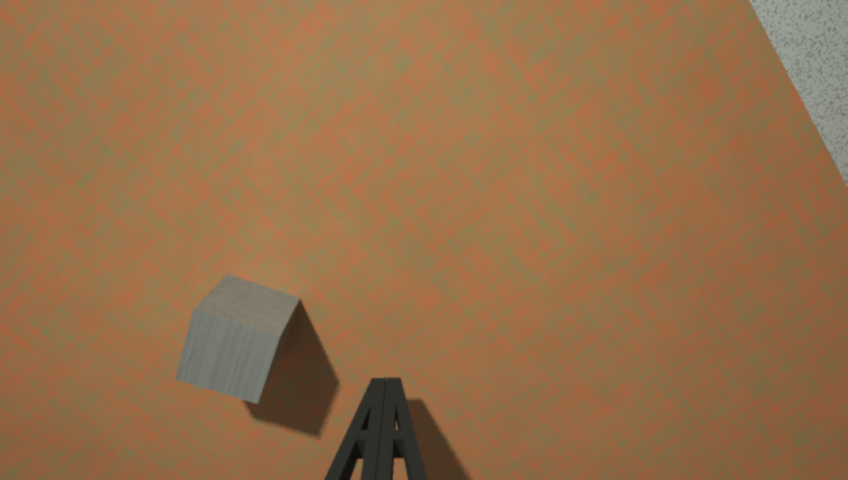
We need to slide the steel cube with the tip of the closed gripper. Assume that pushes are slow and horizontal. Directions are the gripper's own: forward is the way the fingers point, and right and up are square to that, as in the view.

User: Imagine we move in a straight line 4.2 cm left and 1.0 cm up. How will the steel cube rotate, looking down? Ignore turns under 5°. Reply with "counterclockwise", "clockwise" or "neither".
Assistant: clockwise

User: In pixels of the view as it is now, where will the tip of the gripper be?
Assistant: (244, 357)

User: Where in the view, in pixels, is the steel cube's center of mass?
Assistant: (241, 336)

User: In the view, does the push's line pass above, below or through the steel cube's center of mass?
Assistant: Below it

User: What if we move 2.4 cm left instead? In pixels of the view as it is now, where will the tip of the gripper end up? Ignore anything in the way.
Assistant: (307, 385)

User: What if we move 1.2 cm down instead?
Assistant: (388, 415)
